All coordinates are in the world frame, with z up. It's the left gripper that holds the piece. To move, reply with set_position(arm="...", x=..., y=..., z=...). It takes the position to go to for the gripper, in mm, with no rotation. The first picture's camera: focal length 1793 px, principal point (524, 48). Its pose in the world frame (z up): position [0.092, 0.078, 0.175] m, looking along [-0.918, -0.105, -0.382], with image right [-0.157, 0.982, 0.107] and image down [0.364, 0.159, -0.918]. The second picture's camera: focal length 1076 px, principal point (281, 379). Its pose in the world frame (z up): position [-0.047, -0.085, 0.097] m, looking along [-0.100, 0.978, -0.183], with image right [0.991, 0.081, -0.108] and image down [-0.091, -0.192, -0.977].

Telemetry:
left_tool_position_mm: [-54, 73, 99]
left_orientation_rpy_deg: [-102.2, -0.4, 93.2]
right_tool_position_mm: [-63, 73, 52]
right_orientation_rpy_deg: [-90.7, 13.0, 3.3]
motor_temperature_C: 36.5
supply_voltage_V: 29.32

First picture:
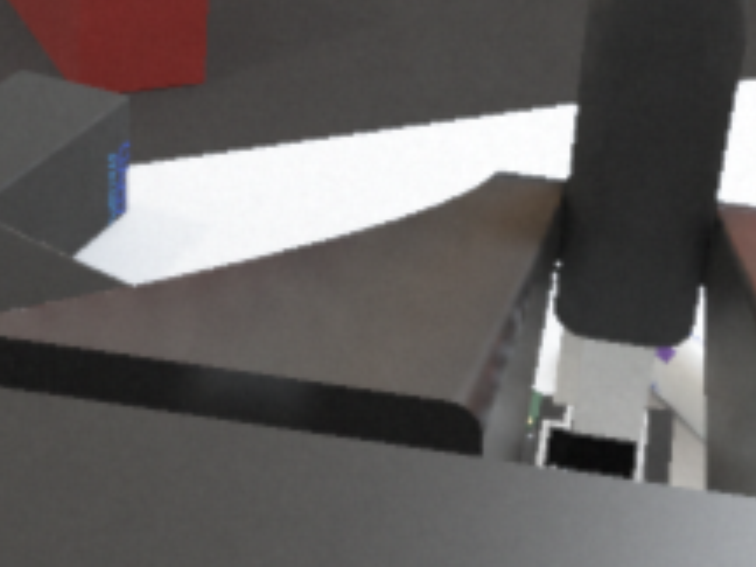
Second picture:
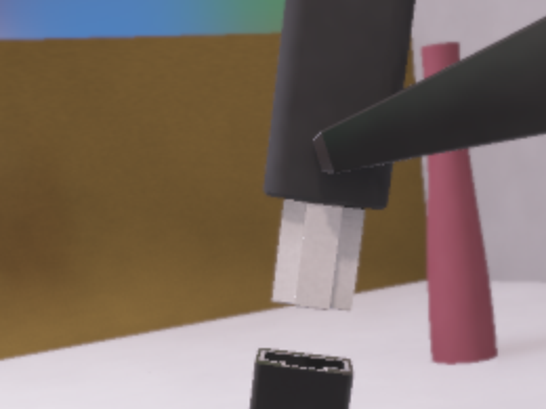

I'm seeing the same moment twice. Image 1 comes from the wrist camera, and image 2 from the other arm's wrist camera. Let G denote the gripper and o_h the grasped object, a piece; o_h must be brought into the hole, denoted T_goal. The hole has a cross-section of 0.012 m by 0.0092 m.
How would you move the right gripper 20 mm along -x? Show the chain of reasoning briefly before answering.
Now at [-63, 73, 52]
Move by [-20, 0, 0]
x: -63 - 20 = -83
y: 73 + 0 = 73
z: 52 + 0 = 52
So: set_position(arm="right", x=-83, y=73, z=52)
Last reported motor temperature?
36.5 C
